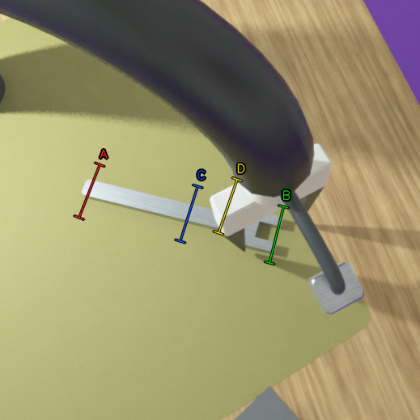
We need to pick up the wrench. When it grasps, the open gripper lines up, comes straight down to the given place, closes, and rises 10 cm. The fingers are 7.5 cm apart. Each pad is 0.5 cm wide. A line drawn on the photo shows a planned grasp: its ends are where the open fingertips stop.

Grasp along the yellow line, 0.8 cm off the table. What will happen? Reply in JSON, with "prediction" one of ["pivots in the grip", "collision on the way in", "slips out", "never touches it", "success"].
{"prediction": "pivots in the grip"}
